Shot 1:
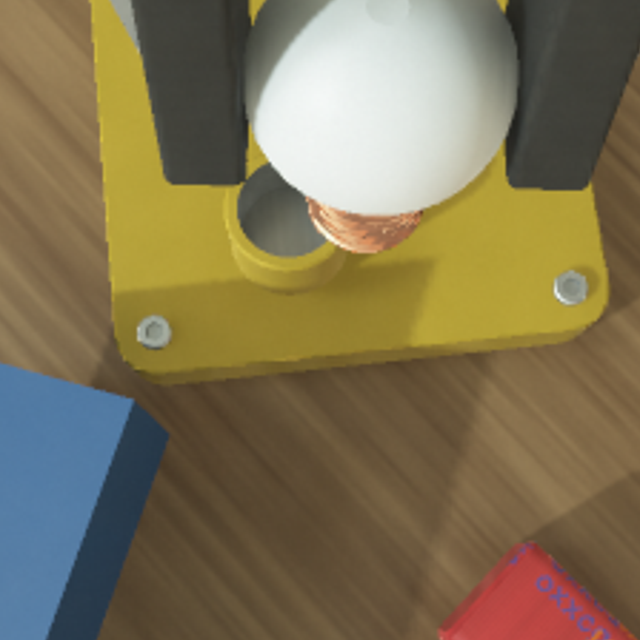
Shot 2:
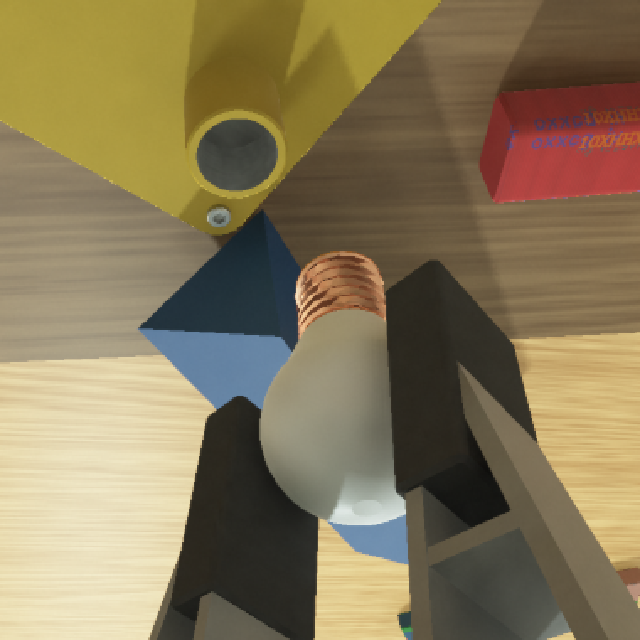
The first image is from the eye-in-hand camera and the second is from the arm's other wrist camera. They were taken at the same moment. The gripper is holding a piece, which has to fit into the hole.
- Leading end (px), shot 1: [365, 200]
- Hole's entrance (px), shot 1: [288, 207]
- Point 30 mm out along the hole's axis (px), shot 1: [283, 125]
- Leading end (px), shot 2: [338, 284]
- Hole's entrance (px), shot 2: [237, 156]
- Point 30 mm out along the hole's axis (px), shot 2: [253, 289]
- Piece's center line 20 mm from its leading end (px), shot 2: [352, 391]
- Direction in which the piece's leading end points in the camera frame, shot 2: [-0.01, -0.79, 0.62]
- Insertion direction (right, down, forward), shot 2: [-0.08, -0.83, 0.55]
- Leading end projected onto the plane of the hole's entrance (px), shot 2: [310, 151]
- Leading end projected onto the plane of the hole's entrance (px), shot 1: [355, 270]
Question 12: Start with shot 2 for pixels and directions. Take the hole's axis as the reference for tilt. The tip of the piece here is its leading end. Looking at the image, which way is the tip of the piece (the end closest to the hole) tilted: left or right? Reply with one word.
right
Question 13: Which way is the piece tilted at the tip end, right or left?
Right
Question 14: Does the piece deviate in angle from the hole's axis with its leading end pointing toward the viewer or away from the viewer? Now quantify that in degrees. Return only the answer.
5° away
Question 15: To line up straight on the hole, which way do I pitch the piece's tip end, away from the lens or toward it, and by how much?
Toward the lens, 5°
